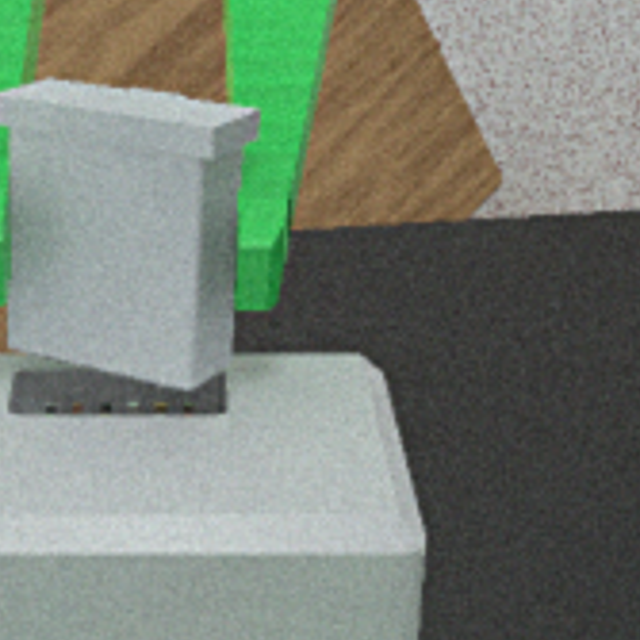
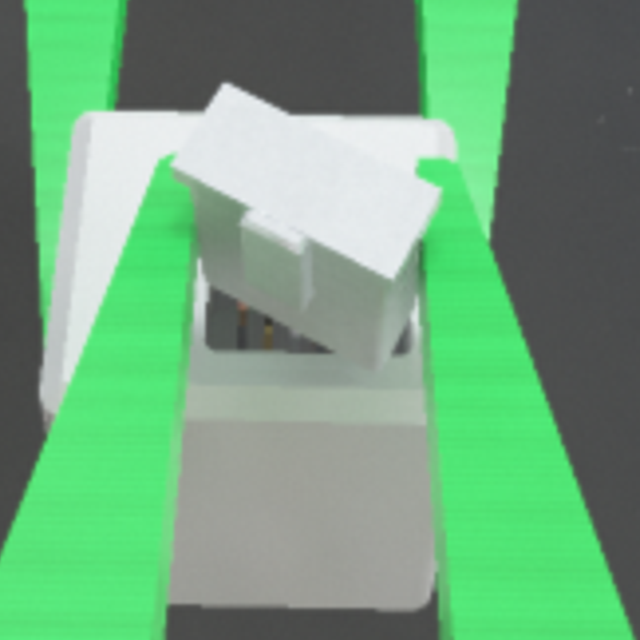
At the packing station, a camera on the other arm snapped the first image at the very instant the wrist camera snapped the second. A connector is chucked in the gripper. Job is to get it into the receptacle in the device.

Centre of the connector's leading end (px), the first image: (118, 357)
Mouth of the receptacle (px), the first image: (118, 391)
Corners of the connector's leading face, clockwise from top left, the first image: (4, 349), (52, 324), (234, 365), (191, 394)
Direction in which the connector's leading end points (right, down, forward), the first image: [-0.04, 0.94, 0.33]
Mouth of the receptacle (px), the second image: (308, 309)
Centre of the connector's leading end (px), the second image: (309, 290)
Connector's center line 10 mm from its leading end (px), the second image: (307, 231)
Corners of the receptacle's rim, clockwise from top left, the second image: (208, 264), (409, 269), (413, 355), (203, 350)
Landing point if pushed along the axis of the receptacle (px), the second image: (308, 308)
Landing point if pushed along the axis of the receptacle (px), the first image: (119, 392)
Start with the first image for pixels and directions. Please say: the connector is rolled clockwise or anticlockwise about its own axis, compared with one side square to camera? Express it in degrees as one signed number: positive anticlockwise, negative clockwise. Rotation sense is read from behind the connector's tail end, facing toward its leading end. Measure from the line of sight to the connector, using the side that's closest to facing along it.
-29.2
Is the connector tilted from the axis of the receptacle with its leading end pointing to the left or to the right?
Left
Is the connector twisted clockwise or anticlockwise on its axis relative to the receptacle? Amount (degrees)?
Clockwise, 28.2°
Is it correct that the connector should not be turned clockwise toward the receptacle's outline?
Yes
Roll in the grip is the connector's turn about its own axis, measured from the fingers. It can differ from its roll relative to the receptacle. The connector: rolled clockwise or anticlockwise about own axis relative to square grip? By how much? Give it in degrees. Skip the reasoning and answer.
Clockwise, 28.2°
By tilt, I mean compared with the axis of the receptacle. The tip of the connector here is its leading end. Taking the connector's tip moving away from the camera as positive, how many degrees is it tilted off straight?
-5.4°
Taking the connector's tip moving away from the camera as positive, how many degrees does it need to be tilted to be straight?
5.4°
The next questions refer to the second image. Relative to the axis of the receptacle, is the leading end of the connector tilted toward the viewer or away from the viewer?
Away
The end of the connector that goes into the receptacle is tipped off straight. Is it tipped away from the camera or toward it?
away
